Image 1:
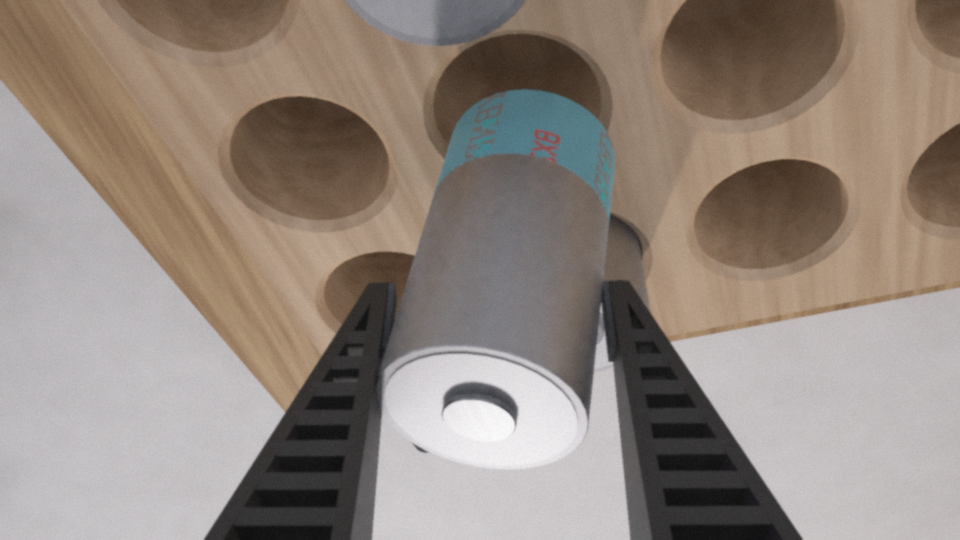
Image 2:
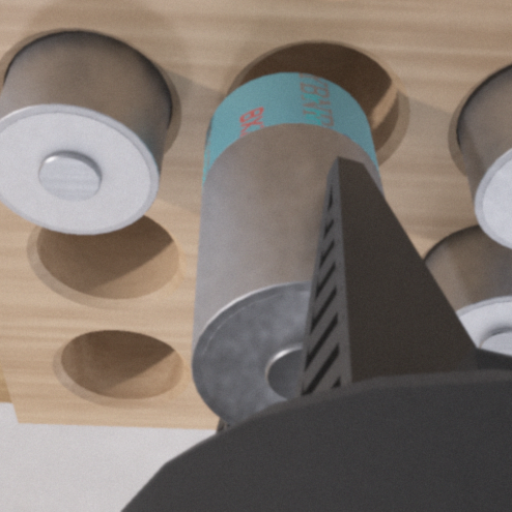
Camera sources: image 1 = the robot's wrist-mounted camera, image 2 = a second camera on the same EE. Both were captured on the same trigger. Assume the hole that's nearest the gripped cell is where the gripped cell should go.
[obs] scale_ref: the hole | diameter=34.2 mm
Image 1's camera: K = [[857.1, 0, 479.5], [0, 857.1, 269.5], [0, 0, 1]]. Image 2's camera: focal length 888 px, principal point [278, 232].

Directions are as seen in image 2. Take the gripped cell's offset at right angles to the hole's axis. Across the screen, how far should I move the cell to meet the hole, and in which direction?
6 mm to the right
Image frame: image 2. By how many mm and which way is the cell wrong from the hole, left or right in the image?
6 mm left
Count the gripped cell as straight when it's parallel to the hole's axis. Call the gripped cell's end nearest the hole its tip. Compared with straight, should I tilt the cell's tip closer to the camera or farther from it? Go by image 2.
Closer to the camera.
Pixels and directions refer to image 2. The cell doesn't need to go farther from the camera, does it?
No, it doesn't.
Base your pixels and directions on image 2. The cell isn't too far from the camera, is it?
Yes, it is.
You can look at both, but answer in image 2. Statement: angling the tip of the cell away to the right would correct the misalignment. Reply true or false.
true
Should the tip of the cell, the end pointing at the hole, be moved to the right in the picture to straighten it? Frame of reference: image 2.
Yes
